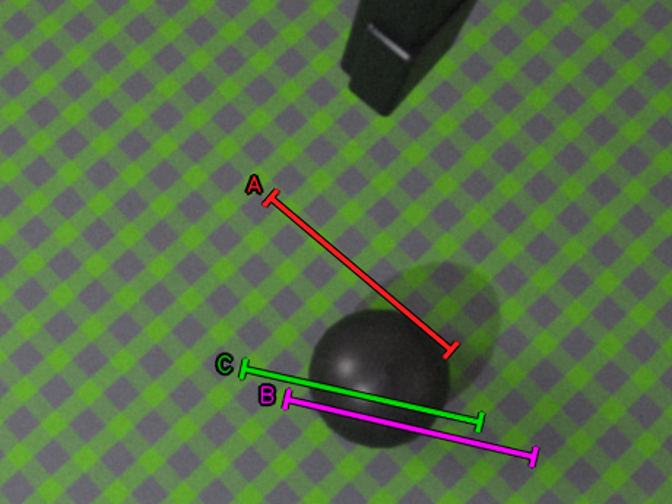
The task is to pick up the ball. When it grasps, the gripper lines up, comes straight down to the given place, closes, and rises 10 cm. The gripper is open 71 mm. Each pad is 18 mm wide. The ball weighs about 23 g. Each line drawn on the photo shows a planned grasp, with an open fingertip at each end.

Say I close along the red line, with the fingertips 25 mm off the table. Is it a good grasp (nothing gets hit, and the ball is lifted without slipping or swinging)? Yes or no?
No
